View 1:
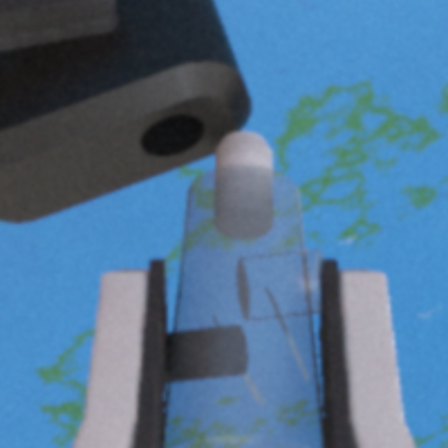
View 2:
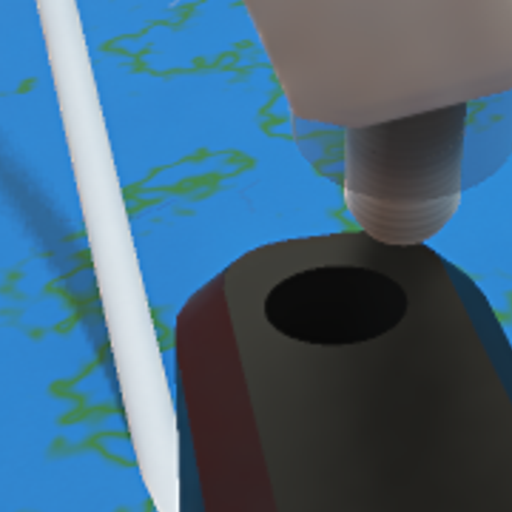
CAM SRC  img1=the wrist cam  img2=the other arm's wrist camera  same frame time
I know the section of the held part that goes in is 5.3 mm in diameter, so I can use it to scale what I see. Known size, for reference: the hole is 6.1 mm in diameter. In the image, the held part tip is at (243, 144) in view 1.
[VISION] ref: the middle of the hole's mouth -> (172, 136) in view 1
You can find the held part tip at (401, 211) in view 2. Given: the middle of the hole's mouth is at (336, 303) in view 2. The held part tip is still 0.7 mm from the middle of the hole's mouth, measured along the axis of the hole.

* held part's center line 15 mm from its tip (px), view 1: (243, 285)
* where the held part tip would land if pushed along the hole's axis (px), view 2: (401, 225)
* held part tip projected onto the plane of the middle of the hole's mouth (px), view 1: (241, 138)
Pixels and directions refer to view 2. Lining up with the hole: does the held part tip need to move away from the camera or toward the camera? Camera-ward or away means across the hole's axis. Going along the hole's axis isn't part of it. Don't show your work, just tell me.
toward
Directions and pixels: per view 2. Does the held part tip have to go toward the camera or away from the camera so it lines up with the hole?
toward
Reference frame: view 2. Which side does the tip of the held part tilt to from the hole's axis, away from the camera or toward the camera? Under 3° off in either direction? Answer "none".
away
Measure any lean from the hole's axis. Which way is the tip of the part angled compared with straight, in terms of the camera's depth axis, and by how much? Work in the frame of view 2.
Away from the camera, 16°
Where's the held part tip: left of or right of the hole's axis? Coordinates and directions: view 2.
right
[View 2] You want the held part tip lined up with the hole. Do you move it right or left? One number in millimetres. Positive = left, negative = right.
2.9
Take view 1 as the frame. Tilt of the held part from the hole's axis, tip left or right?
right
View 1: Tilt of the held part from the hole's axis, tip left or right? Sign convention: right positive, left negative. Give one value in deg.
16
